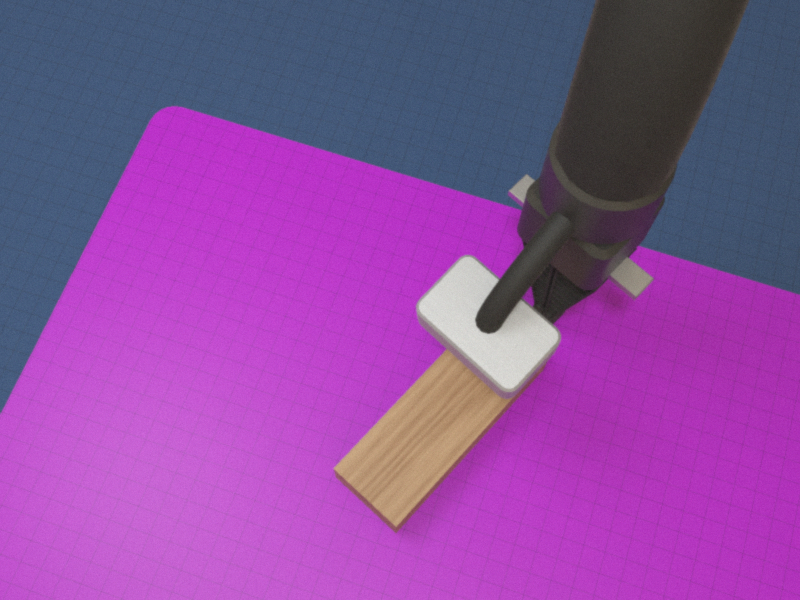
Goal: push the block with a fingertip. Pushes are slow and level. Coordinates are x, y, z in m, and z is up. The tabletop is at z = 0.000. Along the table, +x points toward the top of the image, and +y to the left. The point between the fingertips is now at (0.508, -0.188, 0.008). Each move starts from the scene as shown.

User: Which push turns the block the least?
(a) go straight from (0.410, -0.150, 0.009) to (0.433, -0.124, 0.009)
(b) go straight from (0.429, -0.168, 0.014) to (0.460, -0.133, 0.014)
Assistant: (a)

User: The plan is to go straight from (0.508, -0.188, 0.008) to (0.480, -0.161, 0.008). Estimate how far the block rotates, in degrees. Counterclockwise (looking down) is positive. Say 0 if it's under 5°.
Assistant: 0

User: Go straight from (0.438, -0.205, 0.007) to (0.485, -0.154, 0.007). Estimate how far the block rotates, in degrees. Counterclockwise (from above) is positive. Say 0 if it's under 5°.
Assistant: 24
